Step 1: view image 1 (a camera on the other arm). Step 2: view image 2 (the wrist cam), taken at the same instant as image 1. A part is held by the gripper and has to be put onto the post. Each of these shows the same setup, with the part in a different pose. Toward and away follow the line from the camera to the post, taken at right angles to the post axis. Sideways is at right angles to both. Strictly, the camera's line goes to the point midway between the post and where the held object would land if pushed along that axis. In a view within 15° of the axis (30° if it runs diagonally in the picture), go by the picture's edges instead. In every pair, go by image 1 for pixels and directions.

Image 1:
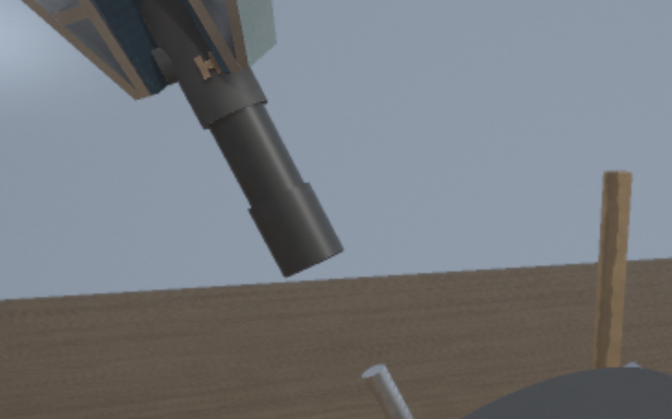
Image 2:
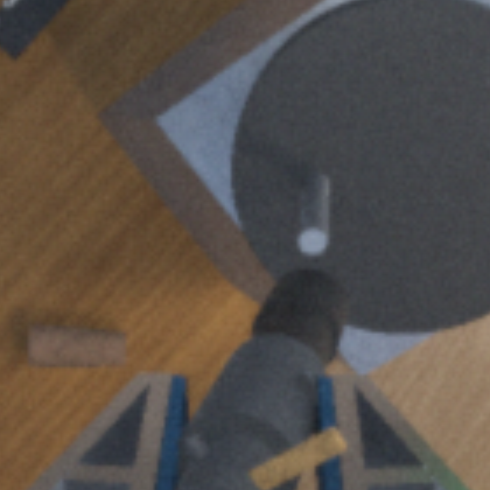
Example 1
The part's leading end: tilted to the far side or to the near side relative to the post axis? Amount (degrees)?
Near side, 12°
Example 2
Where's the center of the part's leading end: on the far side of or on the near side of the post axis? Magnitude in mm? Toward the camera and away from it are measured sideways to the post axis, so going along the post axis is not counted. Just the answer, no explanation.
0.0 mm
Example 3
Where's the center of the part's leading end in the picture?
(314,264)

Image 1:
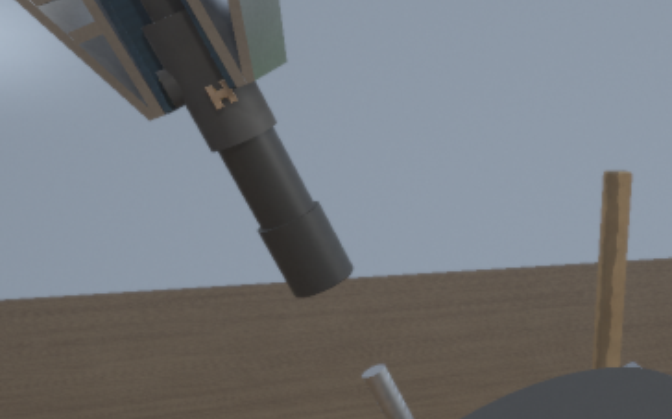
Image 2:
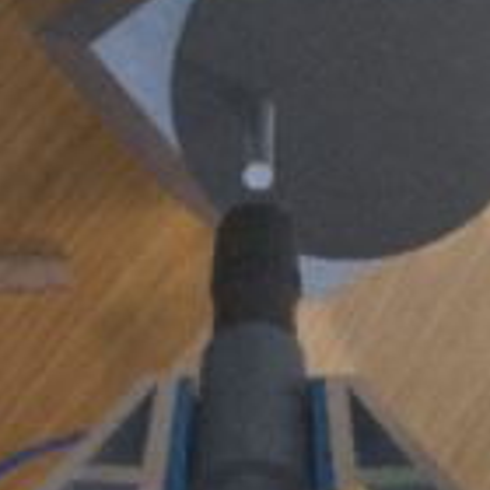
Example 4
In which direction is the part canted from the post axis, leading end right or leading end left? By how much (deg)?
0°
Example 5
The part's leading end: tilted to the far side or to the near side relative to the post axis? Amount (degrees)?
0°
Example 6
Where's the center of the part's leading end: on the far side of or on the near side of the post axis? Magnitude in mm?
0.0 mm
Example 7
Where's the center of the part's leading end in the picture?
(324,282)

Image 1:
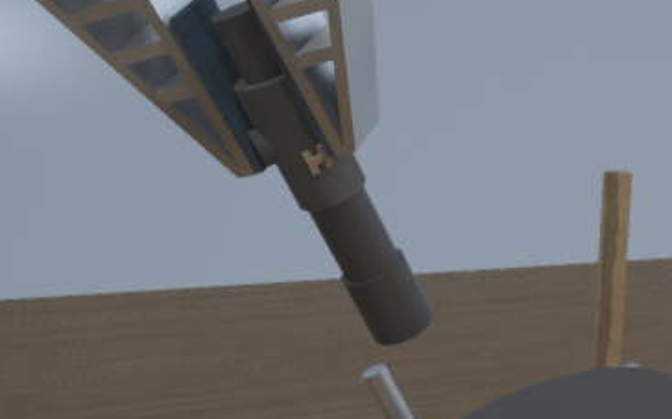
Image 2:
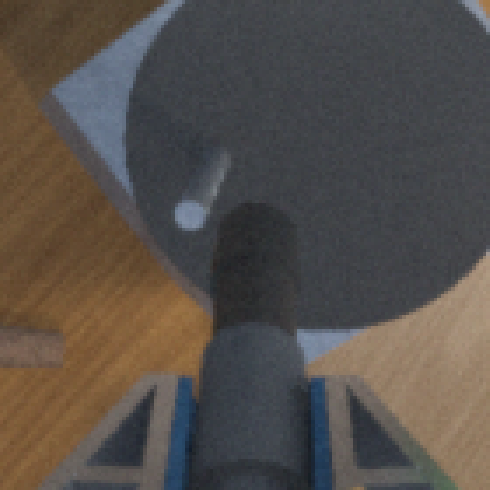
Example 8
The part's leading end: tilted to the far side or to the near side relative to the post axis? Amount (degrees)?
Far side, 10°
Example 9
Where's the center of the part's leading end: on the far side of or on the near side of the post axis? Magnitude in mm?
Near side, 6.6 mm
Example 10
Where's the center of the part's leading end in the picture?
(403,326)

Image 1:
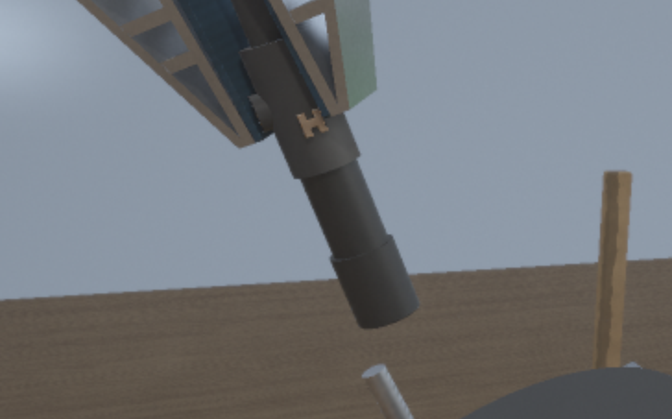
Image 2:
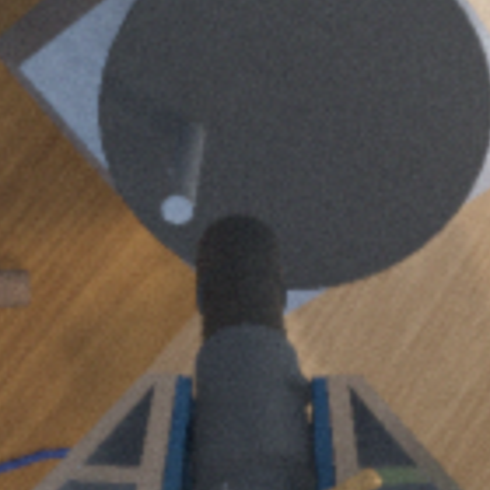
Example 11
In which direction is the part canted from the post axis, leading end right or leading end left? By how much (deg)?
Left, 5°
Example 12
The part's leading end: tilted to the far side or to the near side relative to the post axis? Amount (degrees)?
Near side, 1°
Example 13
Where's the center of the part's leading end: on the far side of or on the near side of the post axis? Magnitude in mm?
Near side, 6.6 mm
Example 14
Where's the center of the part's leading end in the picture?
(389,315)

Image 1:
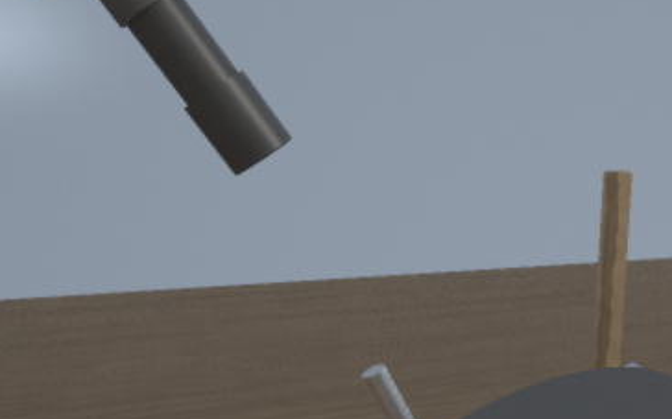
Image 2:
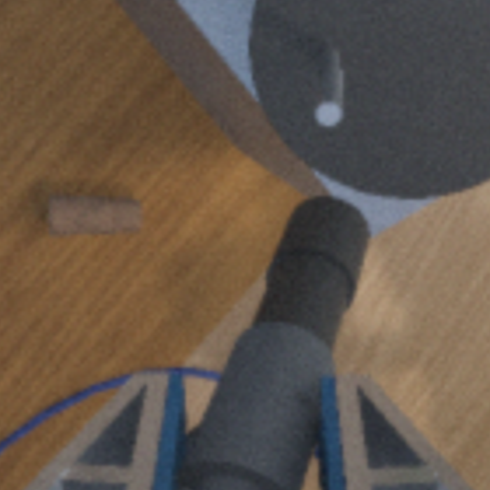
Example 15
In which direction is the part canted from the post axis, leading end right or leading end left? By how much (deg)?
Right, 9°
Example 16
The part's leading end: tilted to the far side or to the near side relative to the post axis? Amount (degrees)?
Near side, 5°
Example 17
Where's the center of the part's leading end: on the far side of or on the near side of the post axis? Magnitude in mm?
Far side, 1.6 mm
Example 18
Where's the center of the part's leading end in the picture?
(264,157)

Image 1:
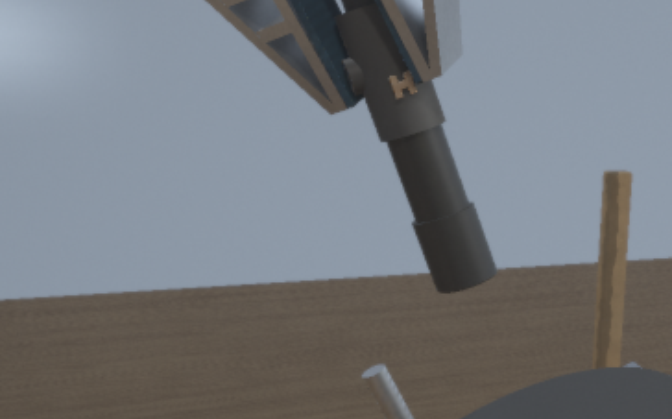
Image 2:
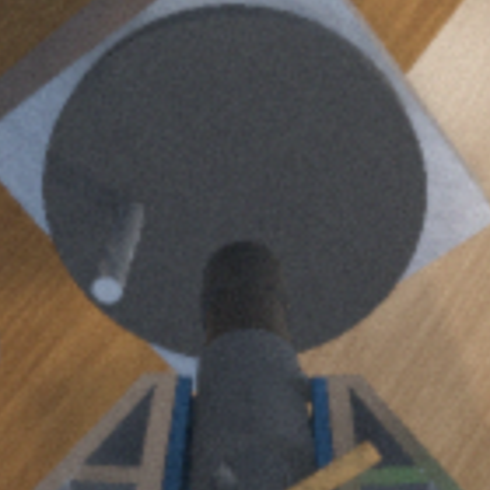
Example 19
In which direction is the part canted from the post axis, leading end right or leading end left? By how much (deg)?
Left, 6°
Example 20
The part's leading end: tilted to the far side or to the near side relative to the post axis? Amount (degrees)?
Near side, 5°
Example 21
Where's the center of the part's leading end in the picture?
(467,281)
